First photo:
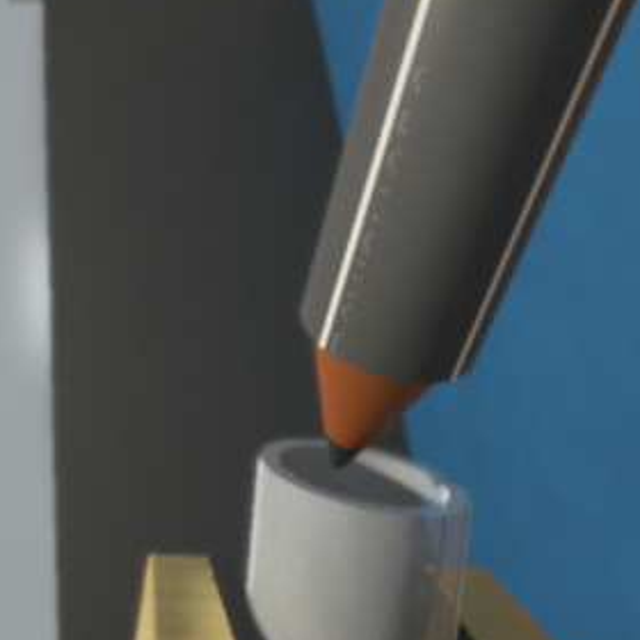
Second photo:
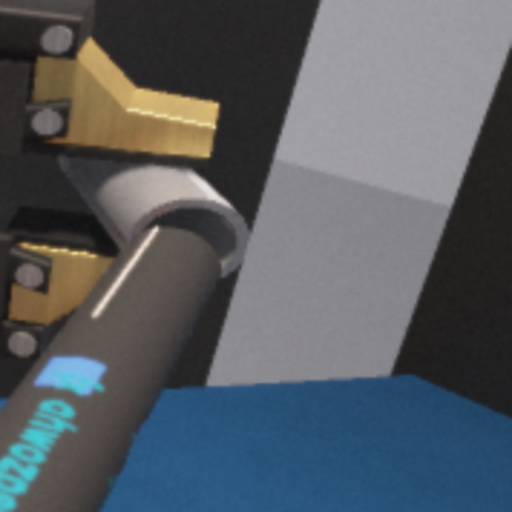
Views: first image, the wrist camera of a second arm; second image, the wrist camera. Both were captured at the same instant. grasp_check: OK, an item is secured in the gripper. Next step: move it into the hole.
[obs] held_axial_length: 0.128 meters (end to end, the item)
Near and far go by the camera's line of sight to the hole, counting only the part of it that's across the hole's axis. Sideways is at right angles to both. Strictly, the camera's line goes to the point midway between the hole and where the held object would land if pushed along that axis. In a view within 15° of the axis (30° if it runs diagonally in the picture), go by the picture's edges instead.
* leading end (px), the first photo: x=337, y=463
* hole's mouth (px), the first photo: x=358, y=473
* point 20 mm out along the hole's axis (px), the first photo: x=380, y=248
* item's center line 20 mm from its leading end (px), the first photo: x=403, y=274
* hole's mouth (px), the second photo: x=186, y=243
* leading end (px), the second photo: x=188, y=234
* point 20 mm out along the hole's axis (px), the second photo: x=240, y=304
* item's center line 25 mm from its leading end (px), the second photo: x=154, y=288
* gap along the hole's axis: 0.9 mm
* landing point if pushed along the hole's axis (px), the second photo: x=186, y=231
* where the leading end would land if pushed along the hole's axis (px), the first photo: x=336, y=473
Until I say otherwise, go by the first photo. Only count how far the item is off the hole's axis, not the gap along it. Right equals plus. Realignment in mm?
1.7 mm
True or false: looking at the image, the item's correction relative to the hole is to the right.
True
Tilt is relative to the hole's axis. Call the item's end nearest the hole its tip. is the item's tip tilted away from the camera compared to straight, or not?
yes
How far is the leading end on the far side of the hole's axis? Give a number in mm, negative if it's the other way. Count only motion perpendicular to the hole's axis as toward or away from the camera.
-1.3
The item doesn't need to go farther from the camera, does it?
Yes, it does.
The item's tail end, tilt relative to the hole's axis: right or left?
right
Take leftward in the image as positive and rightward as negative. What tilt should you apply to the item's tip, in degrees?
-9°
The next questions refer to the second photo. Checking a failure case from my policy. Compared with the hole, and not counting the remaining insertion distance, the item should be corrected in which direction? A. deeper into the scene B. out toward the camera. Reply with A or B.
A
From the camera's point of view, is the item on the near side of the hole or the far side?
The near side.
